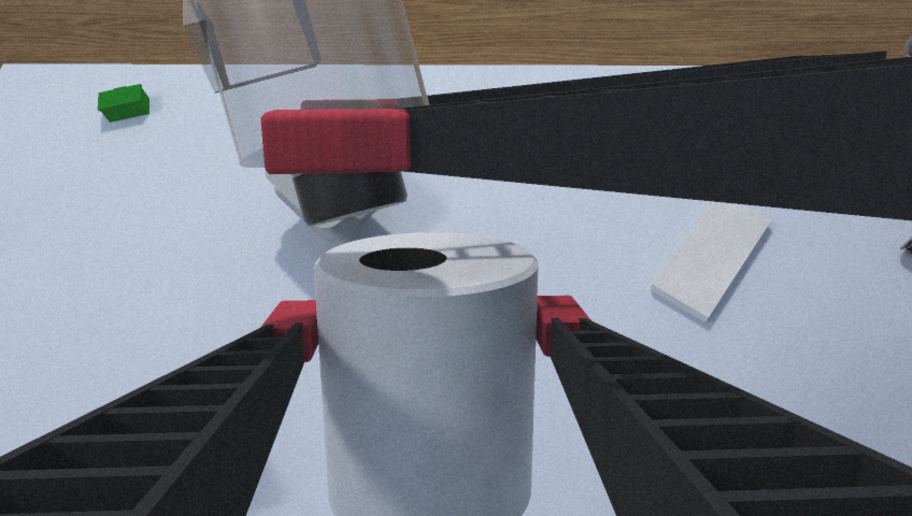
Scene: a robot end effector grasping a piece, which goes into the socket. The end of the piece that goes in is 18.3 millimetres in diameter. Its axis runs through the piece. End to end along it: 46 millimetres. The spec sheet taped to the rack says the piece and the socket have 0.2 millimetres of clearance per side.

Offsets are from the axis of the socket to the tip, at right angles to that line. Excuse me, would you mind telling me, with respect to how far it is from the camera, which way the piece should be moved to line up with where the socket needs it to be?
Farther from the camera
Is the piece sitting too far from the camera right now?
No
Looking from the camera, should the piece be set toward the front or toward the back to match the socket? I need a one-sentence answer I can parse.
It should be set toward the back.
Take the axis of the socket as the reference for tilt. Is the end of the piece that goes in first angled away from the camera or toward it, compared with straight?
toward
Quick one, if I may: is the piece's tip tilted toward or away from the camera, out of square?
Toward
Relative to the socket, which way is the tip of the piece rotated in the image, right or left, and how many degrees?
Right, 13.1 degrees
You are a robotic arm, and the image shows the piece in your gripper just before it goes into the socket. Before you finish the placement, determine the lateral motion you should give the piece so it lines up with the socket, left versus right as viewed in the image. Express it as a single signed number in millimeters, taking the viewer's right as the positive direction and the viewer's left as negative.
+8 mm
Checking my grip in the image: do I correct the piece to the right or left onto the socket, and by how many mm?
Right, 8 mm
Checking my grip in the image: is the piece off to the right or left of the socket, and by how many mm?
Left, 8 mm
